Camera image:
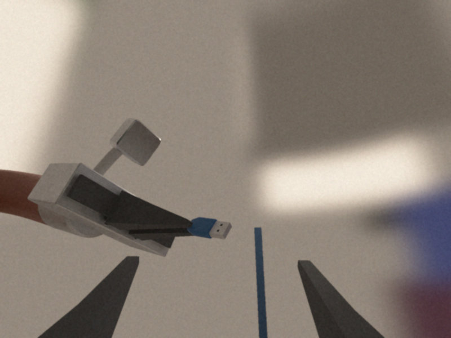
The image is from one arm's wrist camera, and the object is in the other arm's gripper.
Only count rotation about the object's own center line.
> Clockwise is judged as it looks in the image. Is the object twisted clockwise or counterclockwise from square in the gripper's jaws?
Clockwise
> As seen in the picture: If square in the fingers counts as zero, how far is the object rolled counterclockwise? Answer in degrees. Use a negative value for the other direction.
-19
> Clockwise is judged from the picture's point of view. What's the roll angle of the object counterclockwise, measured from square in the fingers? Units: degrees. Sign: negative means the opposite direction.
-19
